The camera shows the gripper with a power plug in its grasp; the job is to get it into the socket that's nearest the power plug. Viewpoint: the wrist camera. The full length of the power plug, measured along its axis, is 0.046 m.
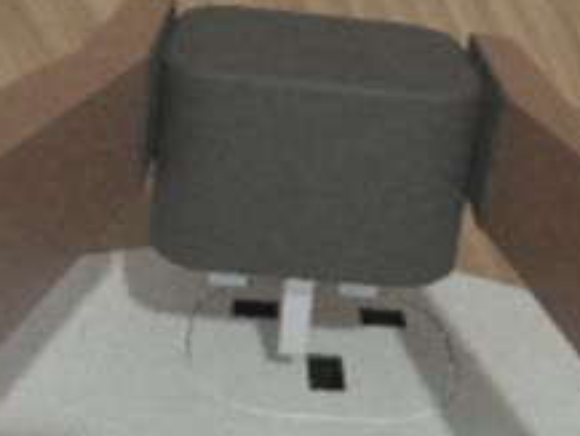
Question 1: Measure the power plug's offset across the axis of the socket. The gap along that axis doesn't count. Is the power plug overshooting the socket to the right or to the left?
left
